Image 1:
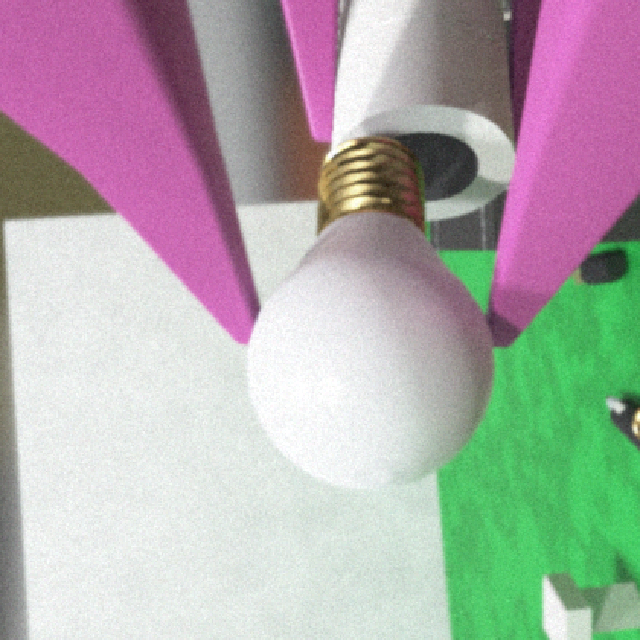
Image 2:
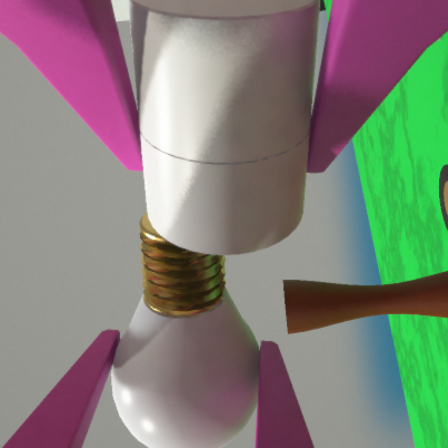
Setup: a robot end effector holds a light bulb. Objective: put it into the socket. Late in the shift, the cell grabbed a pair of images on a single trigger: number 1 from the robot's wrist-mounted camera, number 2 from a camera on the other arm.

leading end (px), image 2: (181, 217)

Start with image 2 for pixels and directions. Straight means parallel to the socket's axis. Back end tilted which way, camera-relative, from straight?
Toward the camera.

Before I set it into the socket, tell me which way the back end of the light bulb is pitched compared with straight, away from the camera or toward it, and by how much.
Toward the camera by 10°
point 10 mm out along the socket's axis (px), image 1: (423, 220)
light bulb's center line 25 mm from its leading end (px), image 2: (186, 325)
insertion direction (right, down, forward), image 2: [0.01, -0.87, -0.49]
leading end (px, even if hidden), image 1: (371, 174)

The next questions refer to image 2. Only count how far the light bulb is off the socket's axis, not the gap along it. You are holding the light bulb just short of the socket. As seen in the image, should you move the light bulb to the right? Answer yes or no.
Yes

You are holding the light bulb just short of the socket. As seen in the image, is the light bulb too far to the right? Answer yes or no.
No
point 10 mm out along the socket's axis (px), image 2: (225, 244)

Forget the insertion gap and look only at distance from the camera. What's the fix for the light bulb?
Move it away from the camera.

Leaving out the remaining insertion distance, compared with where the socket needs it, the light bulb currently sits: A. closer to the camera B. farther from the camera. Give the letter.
A
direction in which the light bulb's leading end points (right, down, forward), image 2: [0.00, -0.94, -0.33]
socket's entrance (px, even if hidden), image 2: (225, 203)
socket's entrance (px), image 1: (422, 169)
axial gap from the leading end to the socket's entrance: 0.0025 m
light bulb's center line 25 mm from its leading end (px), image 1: (371, 295)
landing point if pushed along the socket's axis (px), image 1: (371, 161)
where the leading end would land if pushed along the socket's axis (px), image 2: (181, 207)
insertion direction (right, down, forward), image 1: [0.02, -0.91, 0.42]

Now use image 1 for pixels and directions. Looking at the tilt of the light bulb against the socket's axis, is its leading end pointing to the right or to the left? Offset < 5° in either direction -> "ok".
ok

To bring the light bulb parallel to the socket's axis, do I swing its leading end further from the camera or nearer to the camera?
nearer

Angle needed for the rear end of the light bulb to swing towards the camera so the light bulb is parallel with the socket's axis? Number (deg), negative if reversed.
-10
